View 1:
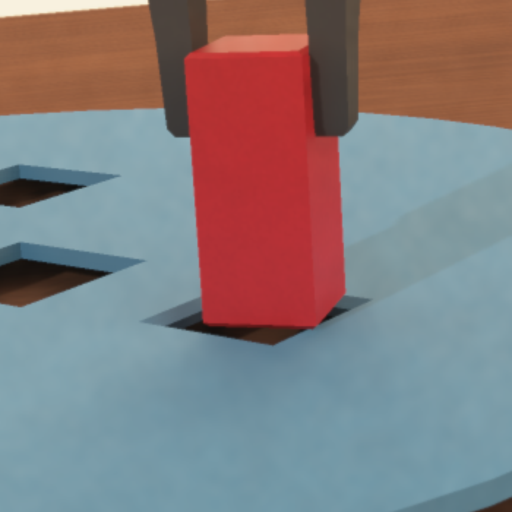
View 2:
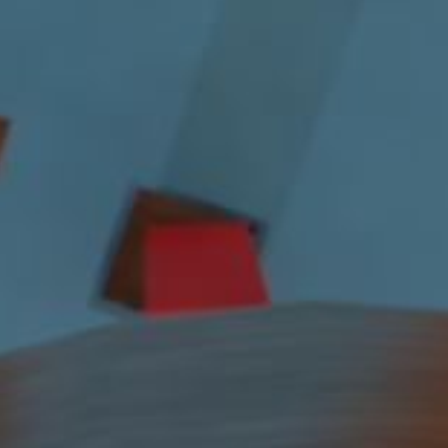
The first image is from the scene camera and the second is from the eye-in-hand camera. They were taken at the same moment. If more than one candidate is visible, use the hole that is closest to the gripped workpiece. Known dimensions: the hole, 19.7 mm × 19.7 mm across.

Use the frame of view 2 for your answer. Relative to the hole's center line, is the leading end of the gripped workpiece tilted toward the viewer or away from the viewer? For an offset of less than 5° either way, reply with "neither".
neither
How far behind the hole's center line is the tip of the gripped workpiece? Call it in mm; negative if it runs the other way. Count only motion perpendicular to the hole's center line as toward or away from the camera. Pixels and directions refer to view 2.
1.1
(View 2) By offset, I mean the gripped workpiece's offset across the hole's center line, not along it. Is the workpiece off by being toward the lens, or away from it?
Away from the lens, 1.1 mm.
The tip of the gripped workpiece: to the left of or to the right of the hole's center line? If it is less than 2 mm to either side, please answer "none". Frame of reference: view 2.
Right
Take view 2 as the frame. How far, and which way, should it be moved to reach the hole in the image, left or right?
3.0 mm left
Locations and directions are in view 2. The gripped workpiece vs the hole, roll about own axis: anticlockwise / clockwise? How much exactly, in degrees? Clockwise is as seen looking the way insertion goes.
20.4° anticlockwise
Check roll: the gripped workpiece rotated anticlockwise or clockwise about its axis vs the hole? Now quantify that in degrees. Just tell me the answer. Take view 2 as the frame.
20.4° anticlockwise
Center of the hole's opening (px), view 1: [256, 310]
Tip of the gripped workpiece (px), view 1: [276, 311]
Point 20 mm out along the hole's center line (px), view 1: [247, 167]
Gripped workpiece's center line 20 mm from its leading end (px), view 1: [267, 167]
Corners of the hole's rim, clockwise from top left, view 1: [154, 320], [243, 283], [357, 301], [270, 340]
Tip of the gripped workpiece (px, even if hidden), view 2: [197, 270]
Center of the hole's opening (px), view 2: [177, 266]
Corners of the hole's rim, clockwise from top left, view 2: [138, 188], [258, 229], [214, 339], [98, 301]
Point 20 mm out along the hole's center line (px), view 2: [180, 313]
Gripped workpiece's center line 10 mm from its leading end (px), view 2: [199, 293]
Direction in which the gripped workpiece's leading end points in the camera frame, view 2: [-0.02, -0.42, 0.91]
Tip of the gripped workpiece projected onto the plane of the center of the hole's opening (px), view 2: [197, 270]
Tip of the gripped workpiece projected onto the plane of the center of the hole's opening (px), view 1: [276, 313]
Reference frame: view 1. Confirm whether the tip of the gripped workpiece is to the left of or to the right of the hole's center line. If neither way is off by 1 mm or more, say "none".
Right
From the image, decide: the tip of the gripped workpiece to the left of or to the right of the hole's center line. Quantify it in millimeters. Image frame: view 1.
2.7 mm right
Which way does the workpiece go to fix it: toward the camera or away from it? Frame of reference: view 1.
Away from the camera, 1.7 mm.
